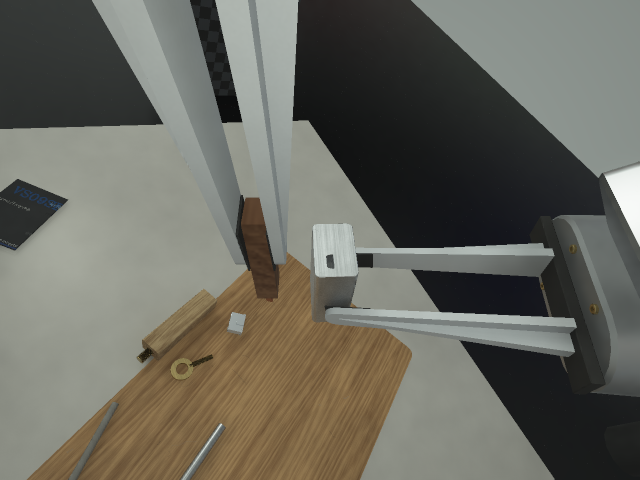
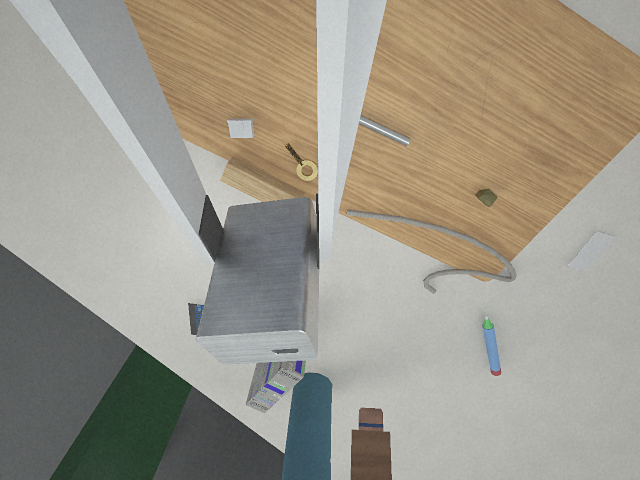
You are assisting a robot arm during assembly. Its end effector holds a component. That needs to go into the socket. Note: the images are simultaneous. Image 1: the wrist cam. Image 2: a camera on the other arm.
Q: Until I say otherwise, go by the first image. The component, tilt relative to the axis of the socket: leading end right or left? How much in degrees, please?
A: Right, 1°
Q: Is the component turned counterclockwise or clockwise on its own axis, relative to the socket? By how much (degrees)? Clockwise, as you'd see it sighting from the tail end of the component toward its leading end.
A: Clockwise, 2°
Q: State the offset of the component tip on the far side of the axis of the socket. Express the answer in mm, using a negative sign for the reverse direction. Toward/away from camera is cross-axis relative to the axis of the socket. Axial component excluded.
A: -24.2
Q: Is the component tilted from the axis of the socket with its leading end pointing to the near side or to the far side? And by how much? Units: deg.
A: Near side, 4°
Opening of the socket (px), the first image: (330, 261)
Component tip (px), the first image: (270, 295)
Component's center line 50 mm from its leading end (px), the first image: (256, 213)
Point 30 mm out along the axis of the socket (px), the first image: (334, 223)
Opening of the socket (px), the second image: (285, 351)
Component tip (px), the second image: (370, 408)
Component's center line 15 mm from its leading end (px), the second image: (371, 460)
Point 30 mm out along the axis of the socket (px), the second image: (276, 466)
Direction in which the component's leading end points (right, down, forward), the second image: [0.08, -0.79, 0.60]
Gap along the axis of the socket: 10.1 mm
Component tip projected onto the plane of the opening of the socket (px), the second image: (368, 378)
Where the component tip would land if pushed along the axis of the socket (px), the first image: (271, 305)
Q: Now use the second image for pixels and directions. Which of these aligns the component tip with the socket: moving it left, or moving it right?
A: Left
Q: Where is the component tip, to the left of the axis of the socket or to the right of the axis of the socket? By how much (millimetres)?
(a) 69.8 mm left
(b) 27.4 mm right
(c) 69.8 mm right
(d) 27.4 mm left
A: b
